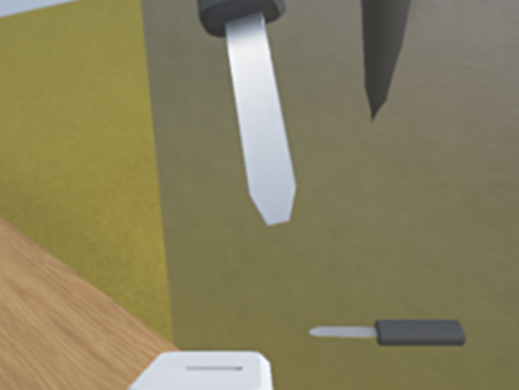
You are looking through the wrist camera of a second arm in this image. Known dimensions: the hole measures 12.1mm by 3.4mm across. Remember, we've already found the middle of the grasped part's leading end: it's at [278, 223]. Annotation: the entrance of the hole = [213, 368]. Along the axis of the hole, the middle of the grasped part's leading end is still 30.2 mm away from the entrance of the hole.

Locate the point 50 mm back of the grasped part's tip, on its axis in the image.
[248, 46]

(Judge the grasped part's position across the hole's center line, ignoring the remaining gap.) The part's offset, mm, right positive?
13.9 mm

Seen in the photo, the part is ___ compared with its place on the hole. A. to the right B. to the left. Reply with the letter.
A

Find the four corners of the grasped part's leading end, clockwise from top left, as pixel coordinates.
[267, 225], [287, 220], [288, 221], [268, 226]

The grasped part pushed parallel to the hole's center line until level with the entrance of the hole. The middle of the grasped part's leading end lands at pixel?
[279, 368]

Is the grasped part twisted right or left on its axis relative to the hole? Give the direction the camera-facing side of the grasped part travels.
left

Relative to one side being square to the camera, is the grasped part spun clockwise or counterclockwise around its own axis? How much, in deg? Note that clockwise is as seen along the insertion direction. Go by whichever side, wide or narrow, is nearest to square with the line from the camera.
clockwise, 12.1°

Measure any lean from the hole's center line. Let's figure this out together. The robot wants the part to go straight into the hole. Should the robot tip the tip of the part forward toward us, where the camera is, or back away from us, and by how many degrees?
Back away from us, 18.5 degrees.

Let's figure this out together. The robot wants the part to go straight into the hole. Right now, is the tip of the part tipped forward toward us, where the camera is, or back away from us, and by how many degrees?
Forward toward us, 18.5 degrees.

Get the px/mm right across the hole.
4.8

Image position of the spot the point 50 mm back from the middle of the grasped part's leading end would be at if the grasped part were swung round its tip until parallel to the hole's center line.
[276, 11]

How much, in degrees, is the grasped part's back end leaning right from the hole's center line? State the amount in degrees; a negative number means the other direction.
-7.7
